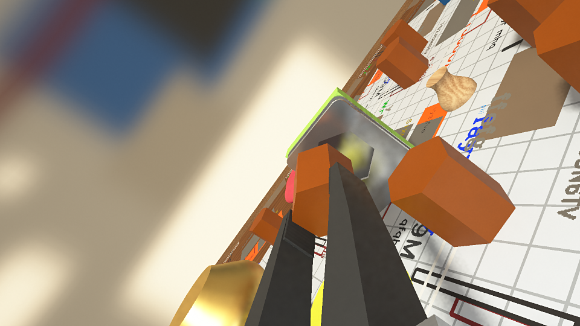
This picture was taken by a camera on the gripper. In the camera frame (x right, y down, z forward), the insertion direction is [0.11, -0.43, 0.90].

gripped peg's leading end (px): (321, 169)
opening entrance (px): (343, 160)
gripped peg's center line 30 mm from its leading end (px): (324, 200)
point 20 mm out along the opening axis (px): (345, 174)
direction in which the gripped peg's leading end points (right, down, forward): [0.05, -0.52, 0.85]
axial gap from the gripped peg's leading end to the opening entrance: 20.6 mm
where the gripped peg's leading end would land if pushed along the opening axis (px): (322, 155)
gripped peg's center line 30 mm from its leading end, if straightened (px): (320, 195)
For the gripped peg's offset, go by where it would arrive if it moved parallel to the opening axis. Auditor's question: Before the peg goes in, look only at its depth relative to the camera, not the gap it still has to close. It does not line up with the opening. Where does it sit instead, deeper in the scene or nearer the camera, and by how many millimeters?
Nearer the camera, 3.8 mm
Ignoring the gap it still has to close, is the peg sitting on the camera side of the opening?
Yes
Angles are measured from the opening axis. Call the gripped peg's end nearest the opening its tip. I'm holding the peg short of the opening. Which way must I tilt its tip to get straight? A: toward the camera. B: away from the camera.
B
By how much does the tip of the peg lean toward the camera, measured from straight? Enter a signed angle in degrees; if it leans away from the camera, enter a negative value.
6°
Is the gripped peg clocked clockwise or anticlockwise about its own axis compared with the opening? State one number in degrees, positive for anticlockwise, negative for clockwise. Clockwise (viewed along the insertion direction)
-2
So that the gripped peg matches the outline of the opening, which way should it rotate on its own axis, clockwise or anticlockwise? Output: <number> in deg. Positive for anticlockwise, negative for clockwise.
2
